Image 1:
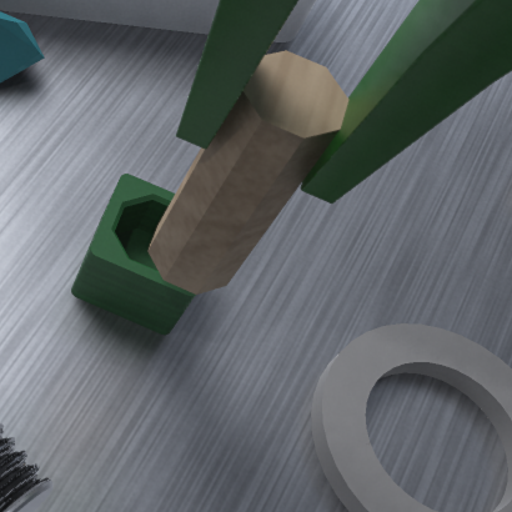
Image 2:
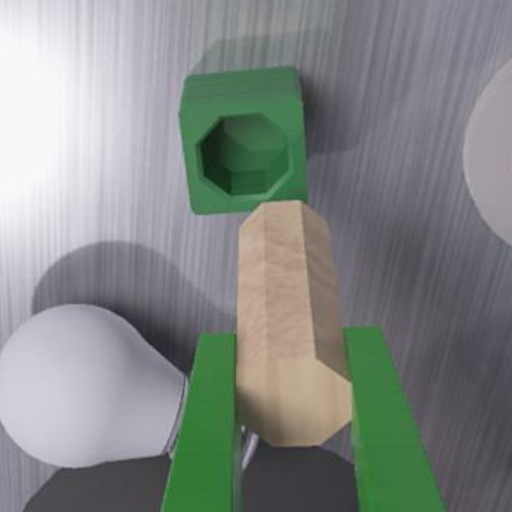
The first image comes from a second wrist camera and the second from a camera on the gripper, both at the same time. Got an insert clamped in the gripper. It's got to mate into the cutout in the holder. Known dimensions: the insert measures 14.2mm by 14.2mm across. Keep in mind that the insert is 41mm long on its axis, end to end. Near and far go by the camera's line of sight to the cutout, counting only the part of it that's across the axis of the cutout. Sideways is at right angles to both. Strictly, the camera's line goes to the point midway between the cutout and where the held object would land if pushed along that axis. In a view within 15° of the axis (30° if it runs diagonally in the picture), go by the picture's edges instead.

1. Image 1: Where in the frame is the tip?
[191, 255]
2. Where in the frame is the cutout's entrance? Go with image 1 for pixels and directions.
[157, 232]
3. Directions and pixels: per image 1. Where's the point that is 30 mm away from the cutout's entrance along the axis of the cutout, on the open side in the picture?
[216, 127]
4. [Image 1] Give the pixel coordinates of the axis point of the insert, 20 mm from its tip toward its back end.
[236, 184]
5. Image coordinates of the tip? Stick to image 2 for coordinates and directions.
[283, 239]
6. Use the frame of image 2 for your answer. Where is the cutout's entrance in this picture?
[244, 158]
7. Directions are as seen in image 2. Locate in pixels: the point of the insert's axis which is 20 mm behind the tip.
[288, 309]
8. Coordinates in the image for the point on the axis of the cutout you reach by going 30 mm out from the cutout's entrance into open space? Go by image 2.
[243, 250]
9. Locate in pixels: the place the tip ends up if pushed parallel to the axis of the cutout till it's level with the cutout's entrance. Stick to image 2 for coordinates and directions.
[281, 208]
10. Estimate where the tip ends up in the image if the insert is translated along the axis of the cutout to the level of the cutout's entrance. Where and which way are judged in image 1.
[171, 287]
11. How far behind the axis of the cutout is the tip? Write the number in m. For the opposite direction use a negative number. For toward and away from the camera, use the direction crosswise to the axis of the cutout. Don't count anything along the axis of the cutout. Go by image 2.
+0.010
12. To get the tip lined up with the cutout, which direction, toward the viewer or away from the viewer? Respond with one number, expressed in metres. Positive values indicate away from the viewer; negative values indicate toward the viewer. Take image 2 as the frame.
-0.010
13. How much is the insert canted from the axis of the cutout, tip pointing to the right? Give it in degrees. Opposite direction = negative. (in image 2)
0.0
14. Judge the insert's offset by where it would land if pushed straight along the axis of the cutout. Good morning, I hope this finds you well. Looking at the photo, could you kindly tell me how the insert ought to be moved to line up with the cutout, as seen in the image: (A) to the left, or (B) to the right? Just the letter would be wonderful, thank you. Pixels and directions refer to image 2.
A
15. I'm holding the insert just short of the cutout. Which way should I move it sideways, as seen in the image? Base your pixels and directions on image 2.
Left.
